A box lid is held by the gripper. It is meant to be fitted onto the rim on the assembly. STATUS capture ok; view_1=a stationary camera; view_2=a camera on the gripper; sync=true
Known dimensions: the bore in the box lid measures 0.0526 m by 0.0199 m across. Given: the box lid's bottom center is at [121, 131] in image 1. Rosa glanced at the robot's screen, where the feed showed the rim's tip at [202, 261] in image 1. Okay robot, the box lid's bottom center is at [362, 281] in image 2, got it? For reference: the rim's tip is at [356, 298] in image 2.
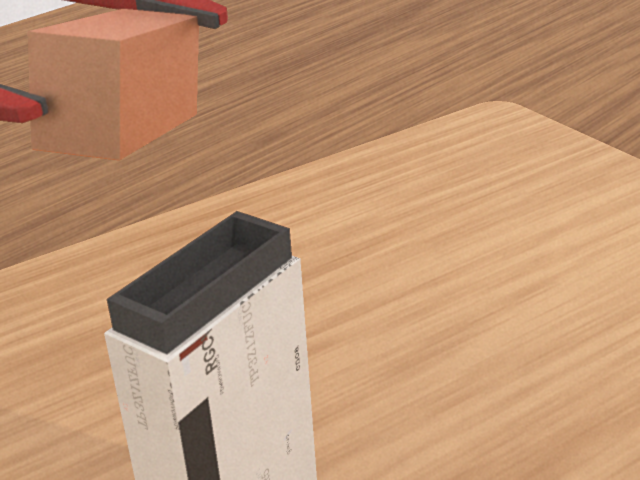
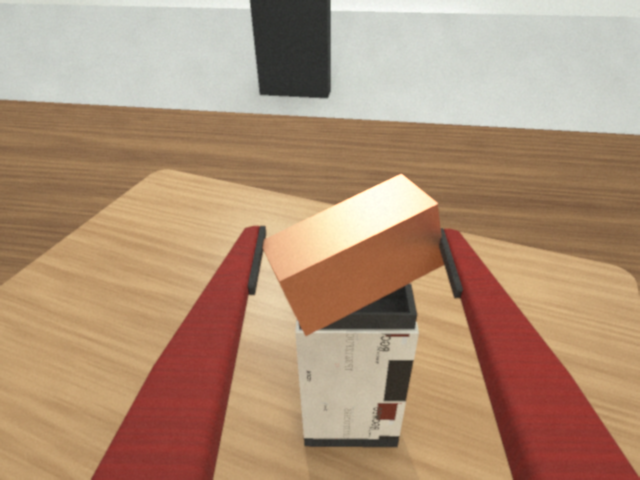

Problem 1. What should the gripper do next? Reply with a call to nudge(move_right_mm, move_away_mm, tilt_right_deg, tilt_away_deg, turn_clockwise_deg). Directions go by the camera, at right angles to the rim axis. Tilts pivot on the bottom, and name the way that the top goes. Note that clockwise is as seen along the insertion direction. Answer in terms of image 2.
nudge(-2.1, 22.9, 14, 3, 24)

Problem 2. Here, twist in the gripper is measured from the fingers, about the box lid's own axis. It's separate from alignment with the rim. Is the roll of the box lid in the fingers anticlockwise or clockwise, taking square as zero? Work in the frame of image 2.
Anticlockwise

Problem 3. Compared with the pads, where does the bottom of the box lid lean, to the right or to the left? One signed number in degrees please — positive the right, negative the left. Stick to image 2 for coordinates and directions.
15

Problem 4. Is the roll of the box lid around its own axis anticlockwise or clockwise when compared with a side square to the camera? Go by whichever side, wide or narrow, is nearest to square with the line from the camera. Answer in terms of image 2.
Anticlockwise
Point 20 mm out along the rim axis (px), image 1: [193, 196]
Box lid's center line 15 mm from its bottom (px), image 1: [121, 73]
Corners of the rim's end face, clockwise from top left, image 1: [106, 299], [236, 210], [289, 228], [161, 322]
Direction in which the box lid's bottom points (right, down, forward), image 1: [-0.07, 0.94, 0.33]
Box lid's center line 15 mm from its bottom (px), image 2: [354, 251]
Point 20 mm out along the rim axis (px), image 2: [358, 265]
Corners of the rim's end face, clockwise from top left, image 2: [300, 283], [411, 283], [417, 314], [297, 314]
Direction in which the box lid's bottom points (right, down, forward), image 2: [0.26, 0.73, 0.63]
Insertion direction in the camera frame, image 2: [0.02, 0.77, 0.63]
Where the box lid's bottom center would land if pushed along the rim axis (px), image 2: [359, 339]
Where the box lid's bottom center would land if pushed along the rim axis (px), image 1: [140, 238]

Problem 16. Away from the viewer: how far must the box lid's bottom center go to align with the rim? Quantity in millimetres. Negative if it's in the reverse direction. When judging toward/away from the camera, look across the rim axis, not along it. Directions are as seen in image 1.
-16.9

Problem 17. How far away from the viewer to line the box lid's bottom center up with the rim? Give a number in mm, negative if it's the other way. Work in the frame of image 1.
-16.9

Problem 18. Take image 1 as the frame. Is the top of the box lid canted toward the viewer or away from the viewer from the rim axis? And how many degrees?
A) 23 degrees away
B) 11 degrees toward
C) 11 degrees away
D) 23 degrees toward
C

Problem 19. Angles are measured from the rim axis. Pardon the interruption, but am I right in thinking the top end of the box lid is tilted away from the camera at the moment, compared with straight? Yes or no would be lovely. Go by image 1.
Yes
